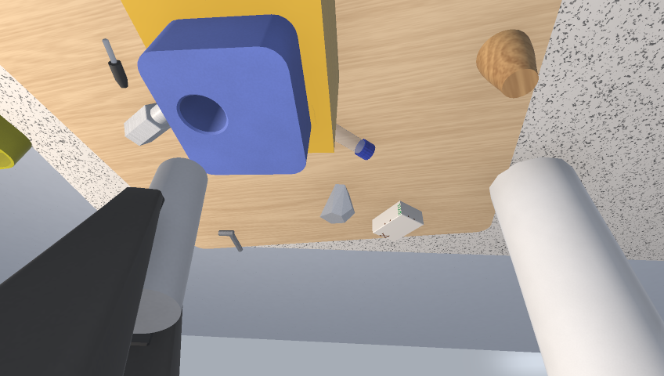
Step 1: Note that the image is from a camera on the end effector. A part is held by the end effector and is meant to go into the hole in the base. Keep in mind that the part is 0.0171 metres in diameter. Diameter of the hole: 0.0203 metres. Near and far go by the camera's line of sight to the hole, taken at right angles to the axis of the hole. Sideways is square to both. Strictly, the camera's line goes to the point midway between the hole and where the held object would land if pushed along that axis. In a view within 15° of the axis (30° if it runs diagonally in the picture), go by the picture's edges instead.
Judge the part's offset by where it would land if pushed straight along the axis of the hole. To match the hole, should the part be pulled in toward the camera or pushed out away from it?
Pushed out
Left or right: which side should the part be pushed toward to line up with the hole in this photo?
left
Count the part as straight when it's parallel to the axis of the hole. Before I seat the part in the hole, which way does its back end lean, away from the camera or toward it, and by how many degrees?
Toward the camera, by 19 degrees.
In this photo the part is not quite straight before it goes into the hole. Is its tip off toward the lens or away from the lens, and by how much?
Away from the lens, 19°
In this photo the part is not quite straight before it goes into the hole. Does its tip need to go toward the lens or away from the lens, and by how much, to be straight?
Toward the lens, 19°
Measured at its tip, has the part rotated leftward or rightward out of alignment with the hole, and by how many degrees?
Leftward, 4°
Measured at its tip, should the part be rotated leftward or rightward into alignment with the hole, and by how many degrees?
Rightward, 4°
